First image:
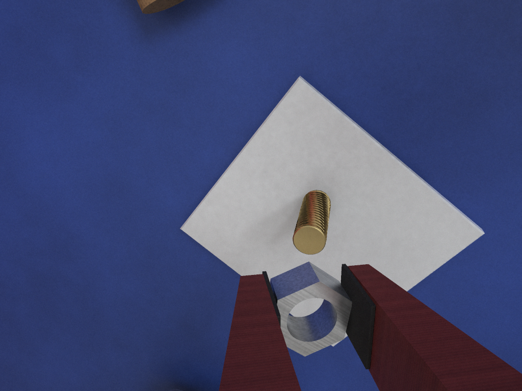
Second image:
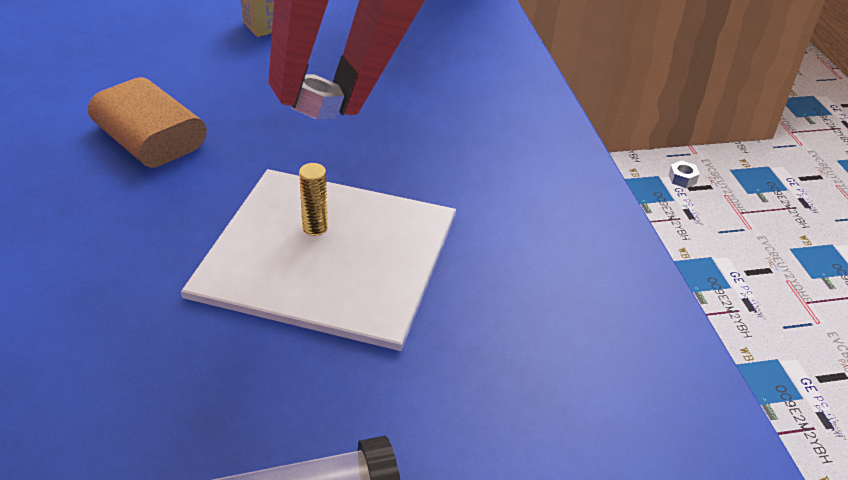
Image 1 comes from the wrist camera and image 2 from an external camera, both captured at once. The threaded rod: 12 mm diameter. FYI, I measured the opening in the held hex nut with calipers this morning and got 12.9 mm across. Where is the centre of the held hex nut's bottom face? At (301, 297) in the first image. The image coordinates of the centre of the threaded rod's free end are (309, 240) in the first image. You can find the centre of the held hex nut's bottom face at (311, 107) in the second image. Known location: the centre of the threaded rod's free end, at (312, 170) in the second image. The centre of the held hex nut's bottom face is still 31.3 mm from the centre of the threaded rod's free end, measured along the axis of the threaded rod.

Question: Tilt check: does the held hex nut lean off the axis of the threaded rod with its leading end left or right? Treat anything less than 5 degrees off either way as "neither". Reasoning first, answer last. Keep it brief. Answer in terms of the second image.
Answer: Leading end at (311, 107)
10 mm back along its center line: (318, 85)
If it were straight, that would be at (310, 86)
The difference has a component of 8.1 px right
At about 2.5 px/mm, that's 8.1 / 2.5 = 3.2 mm
Its rear end leans asin(3.2 / 10) = 19° that way, so its leading end points left
So: left
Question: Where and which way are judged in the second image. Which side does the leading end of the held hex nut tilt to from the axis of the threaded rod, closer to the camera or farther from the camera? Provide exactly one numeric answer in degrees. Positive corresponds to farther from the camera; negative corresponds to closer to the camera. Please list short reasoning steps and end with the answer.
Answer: Leading end at (311, 107)
10 mm back along its center line: (318, 85)
If it were straight, that would be at (310, 86)
The difference has a component of 2.2 px farther from the camera
At about 1.32 px/mm, that's 2.2 / 1.32 = 1.7 mm
Its rear end leans asin(1.7 / 10) = 10° that way, so its leading end points closer to the camera
So: -10
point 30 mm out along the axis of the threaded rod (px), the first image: (298, 294)
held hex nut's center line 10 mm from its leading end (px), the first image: (311, 319)
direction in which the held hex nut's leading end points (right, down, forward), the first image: [-0.15, -0.32, 0.94]
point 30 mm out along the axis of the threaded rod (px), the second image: (309, 111)
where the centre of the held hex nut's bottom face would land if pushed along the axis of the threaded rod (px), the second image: (314, 169)
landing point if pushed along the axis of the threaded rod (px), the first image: (312, 240)
